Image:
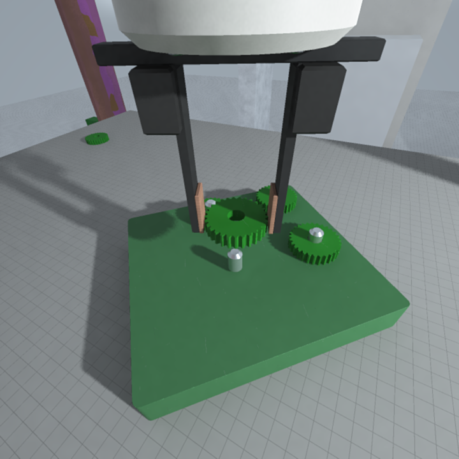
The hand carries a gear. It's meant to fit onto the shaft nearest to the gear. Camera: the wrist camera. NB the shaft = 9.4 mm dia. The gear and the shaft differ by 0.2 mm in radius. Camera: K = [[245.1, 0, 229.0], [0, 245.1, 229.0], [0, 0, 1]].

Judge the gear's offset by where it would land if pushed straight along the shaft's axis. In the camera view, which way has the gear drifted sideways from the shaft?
To the right
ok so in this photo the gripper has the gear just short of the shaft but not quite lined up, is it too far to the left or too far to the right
too far to the right
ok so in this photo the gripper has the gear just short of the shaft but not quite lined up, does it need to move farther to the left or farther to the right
farther to the left
